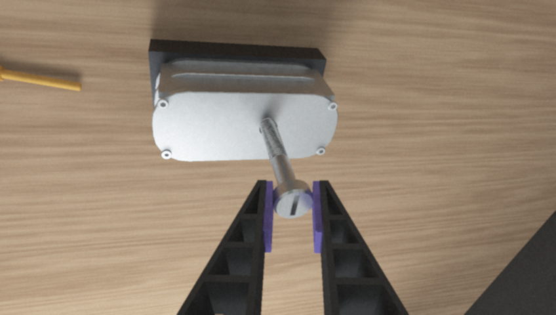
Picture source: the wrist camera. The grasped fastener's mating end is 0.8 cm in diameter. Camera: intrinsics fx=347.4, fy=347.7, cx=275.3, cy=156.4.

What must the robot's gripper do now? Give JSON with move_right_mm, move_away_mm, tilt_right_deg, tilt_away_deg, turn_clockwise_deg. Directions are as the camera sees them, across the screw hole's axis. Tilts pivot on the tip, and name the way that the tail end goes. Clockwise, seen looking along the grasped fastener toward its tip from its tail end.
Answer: {"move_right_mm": -0.2, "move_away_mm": 2.4, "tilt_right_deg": 0, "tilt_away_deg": 0, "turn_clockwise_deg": 0}
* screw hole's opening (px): (268, 128)
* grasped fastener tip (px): (267, 124)
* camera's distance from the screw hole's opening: 16.9 cm
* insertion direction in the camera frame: [-0.21, -0.62, 0.76]
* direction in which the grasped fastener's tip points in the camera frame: [-0.20, -0.62, 0.75]

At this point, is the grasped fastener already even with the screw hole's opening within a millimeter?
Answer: yes
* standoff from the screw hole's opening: 0.2 mm
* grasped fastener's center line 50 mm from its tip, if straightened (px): (293, 198)
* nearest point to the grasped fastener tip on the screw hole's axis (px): (268, 128)
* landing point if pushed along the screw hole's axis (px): (267, 124)
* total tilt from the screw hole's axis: 1°
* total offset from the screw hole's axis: 2.4 mm
